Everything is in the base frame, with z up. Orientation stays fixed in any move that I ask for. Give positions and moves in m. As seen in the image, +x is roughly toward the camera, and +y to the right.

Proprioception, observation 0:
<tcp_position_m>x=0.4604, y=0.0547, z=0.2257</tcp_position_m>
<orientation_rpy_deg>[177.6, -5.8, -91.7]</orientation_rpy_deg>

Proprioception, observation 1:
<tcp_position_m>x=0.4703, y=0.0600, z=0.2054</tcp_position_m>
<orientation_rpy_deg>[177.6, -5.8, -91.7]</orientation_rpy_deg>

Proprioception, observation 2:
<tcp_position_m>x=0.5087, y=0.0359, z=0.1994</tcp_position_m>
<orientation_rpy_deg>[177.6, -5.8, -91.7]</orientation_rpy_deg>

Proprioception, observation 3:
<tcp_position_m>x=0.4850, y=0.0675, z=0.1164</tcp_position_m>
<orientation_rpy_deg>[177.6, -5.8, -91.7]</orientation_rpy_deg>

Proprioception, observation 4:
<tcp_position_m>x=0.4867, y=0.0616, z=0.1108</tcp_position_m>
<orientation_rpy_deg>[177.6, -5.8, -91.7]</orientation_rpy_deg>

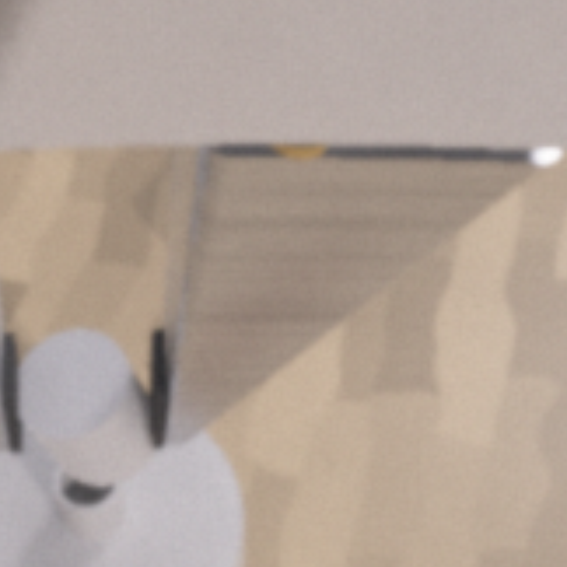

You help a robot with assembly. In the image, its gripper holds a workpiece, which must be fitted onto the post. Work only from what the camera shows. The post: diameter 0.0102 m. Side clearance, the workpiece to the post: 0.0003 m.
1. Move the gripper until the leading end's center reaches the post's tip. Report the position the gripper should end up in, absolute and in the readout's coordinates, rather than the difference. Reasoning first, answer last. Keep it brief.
Now at x=0.4867, y=0.0616, z=0.1108
Move by x=-0.0001, y=-0.0044, z=-0.0129
x: 0.4867 - 0.0001 = 0.4866
y: 0.0616 - 0.0044 = 0.0572
z: 0.1108 - 0.0129 = 0.0979
Final answer: x=0.4866, y=0.0572, z=0.0979
